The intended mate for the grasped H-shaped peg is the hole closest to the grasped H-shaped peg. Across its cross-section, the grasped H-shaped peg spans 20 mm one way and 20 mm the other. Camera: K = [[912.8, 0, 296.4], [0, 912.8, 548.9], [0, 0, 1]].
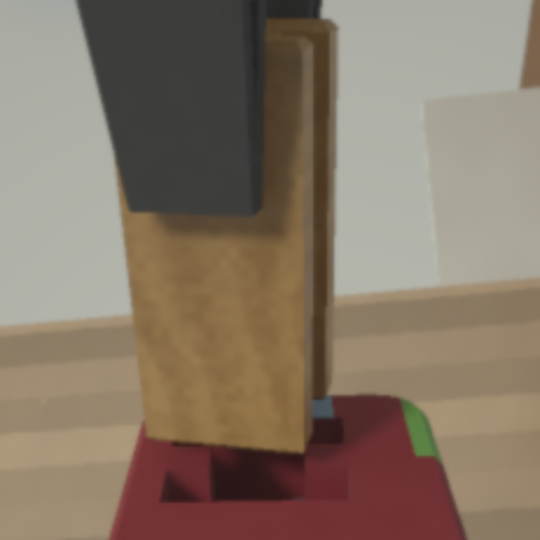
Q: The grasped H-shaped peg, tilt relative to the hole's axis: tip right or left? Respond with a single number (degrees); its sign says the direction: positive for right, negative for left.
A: 0.0

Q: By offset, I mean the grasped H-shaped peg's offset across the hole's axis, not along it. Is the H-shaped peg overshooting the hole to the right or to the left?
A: left

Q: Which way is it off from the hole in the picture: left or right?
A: Left

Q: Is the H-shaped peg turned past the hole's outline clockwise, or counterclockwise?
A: clockwise

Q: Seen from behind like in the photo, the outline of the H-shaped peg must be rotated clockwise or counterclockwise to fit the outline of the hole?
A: counterclockwise

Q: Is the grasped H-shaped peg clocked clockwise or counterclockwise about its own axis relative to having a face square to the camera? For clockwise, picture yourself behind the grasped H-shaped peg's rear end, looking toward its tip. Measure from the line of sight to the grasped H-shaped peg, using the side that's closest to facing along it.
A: Clockwise

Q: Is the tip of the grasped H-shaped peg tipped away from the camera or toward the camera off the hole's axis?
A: Away

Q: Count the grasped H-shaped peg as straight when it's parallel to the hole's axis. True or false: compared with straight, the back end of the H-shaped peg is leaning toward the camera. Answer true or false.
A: true

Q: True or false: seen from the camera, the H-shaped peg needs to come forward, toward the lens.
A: True

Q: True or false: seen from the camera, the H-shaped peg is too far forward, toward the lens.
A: False
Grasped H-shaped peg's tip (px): (244, 412)
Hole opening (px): (258, 456)
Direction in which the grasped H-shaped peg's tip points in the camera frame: [0.01, 0.81, 0.59]
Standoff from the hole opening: 3 mm
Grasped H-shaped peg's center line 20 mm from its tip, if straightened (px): (237, 260)
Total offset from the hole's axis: 7 mm
